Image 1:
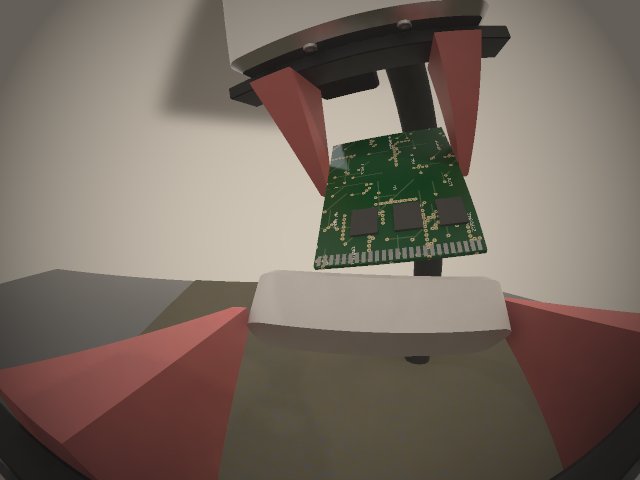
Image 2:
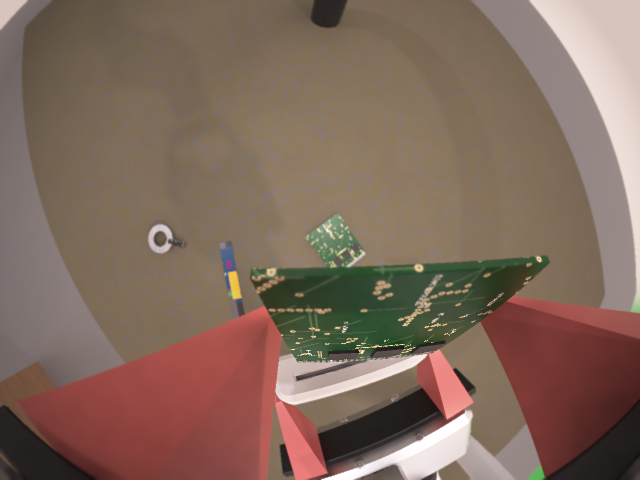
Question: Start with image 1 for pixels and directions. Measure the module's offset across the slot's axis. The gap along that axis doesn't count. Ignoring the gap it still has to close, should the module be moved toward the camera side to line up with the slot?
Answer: No
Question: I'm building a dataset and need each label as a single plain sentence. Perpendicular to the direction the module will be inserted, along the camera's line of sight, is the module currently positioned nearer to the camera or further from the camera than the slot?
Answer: It is positioned nearer to the camera.
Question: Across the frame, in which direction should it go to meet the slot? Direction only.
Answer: left
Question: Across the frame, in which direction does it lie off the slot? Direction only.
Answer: right
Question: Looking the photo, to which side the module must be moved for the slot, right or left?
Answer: Left
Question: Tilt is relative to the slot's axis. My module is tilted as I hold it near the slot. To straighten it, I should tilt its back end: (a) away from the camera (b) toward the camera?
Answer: a
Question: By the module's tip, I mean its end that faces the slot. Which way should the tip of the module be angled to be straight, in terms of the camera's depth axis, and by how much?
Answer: Toward the camera, 3°
